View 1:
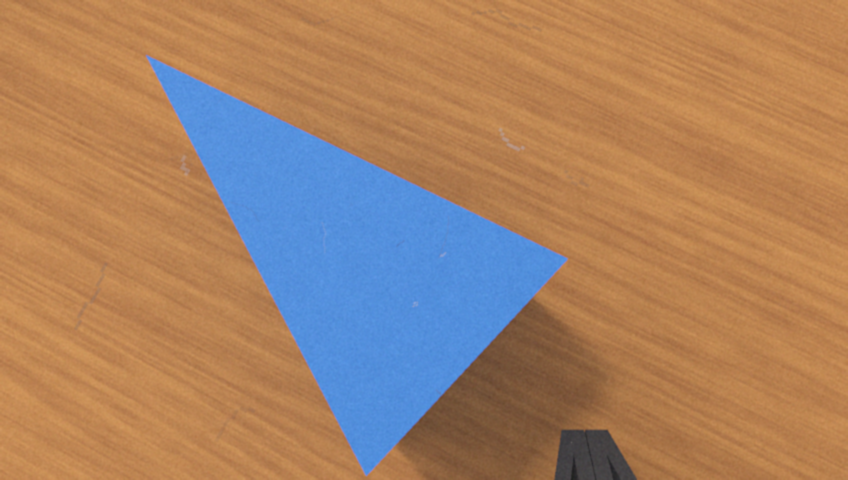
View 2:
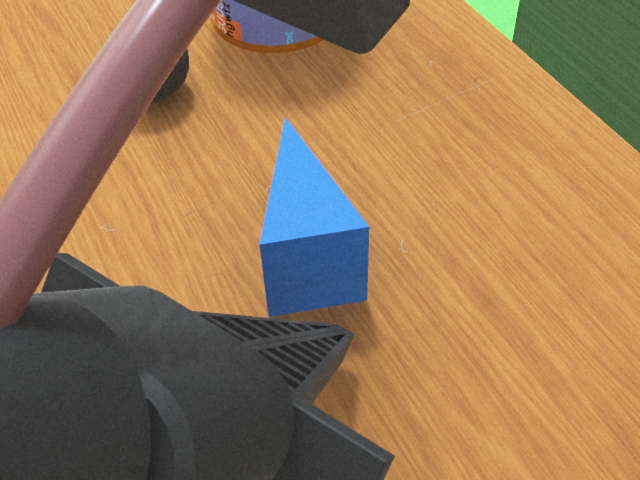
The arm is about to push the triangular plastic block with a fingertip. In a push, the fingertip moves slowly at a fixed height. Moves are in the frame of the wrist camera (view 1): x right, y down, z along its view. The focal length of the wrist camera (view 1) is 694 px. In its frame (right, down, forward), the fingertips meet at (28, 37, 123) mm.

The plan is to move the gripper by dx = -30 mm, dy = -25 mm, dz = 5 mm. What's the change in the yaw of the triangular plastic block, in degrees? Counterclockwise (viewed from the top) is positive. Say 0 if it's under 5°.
0
